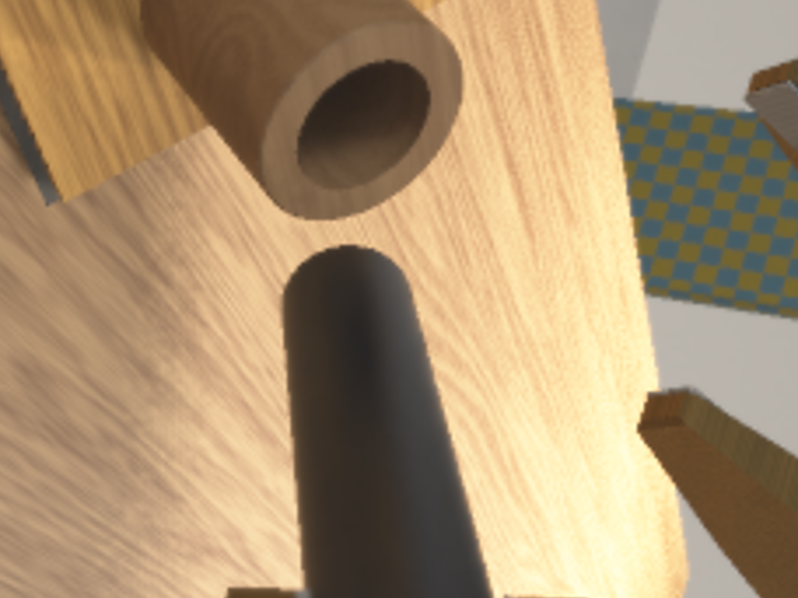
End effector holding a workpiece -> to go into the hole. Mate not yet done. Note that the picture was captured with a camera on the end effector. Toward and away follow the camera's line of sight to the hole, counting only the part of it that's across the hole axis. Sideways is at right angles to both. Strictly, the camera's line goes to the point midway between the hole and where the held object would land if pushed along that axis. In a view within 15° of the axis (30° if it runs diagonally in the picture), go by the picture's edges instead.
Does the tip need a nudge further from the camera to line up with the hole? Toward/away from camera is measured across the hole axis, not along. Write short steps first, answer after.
Tip at (346, 305), hole at (363, 127)
Gap along the axis ≈ 6.5 mm
Pushed straight in, it lands at (326, 279)
Its miss has a component of 91.5 px further from the camera
Scale that way ≈ 4.41 px/mm
Offset = 91.5 / 4.41 = 20.7 mm
So: No

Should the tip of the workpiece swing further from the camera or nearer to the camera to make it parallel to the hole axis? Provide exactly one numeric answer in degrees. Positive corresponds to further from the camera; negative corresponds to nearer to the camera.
-30

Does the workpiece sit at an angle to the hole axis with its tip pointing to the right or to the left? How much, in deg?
10° right

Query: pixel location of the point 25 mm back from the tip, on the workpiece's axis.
(359, 382)

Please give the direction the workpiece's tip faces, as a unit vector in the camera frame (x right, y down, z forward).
[0.06, -0.48, 0.88]

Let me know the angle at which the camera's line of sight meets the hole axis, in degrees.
48

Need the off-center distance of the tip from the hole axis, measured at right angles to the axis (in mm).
27.8
